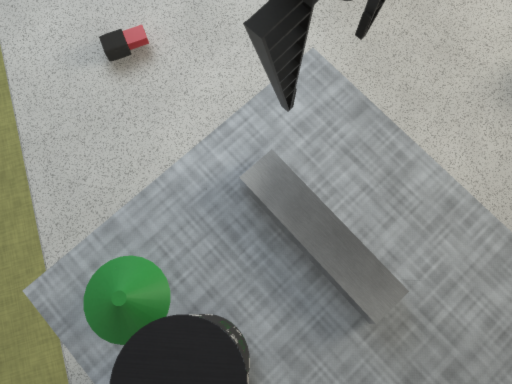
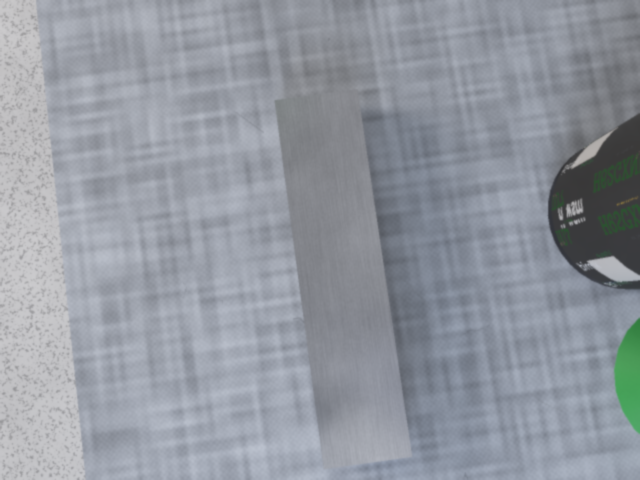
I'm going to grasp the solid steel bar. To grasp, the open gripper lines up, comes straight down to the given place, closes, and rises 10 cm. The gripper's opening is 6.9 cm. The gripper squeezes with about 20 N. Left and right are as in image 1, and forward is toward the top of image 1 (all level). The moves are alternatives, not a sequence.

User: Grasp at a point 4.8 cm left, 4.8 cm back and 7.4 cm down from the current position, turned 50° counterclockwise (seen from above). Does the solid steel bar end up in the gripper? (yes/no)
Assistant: no

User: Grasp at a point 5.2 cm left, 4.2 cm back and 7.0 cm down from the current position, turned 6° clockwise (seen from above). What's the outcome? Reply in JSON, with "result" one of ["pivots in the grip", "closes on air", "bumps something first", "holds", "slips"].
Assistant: {"result": "closes on air"}

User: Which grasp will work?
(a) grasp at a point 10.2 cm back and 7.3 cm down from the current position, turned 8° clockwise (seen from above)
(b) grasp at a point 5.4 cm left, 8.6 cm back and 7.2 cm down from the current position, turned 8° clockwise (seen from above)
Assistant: (a)

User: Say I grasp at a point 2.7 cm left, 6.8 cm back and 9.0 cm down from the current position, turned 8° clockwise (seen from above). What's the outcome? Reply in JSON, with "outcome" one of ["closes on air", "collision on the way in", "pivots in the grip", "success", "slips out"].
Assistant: {"outcome": "collision on the way in"}

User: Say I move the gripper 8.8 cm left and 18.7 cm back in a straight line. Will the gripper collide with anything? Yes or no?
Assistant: Yes

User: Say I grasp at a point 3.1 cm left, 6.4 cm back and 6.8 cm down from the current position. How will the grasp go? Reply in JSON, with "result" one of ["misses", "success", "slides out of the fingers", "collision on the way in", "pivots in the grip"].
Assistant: {"result": "pivots in the grip"}
